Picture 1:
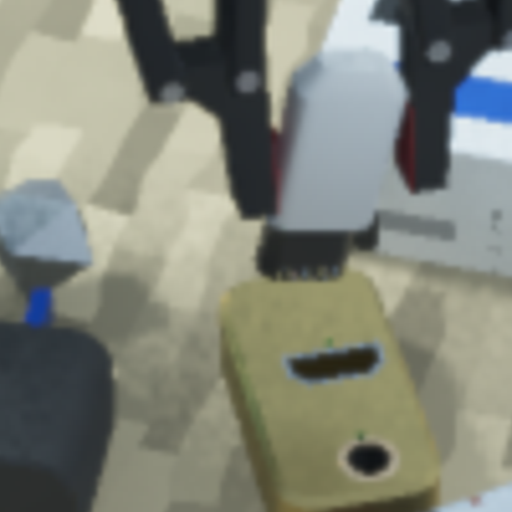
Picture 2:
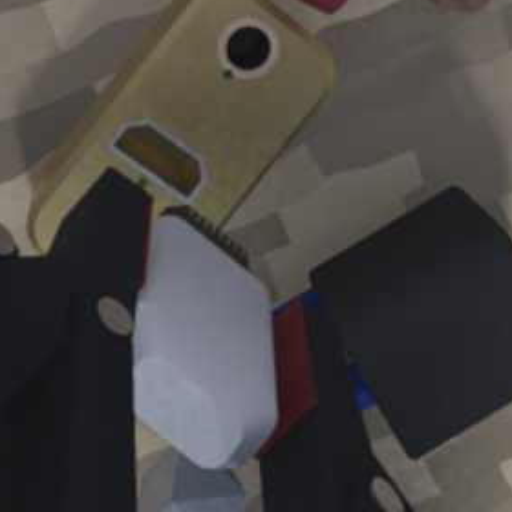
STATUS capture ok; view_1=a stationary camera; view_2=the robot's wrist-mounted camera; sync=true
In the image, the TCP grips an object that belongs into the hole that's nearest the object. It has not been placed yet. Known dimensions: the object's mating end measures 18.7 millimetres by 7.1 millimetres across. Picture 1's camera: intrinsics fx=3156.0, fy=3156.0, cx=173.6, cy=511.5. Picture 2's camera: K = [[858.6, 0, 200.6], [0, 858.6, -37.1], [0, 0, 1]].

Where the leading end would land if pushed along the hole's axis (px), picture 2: [188, 181]
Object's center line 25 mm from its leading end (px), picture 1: [325, 177]
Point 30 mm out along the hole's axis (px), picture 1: [337, 261]
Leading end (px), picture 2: [205, 243]
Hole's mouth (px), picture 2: [162, 157]
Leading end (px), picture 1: [300, 271]

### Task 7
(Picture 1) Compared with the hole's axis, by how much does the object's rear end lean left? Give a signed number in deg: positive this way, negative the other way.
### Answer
-11

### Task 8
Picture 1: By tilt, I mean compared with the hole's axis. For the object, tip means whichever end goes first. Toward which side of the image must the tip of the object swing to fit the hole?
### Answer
Right
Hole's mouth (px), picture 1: [336, 364]
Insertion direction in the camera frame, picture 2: [-0.12, -0.14, 0.98]

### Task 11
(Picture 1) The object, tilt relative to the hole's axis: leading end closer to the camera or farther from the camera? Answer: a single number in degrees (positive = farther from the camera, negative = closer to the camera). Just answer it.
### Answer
-4

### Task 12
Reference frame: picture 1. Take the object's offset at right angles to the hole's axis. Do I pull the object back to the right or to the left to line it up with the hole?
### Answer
right

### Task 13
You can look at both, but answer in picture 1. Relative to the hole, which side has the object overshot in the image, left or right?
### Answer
Left
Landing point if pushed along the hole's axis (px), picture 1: [300, 367]

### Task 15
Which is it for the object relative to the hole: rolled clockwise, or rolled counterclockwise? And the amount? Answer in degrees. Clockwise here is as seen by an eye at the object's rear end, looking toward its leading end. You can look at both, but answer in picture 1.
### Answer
0 deg
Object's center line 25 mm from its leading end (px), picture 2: [196, 303]

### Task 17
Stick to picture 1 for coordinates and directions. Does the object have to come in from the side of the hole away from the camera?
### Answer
No

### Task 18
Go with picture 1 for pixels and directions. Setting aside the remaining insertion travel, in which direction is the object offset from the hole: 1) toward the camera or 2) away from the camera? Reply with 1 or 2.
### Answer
1
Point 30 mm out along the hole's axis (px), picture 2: [174, 220]

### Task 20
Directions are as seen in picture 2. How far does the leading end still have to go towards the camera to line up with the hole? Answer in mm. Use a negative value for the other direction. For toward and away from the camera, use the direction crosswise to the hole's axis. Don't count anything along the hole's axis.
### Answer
7

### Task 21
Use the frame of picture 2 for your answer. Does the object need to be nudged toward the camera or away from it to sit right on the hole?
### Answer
Toward it
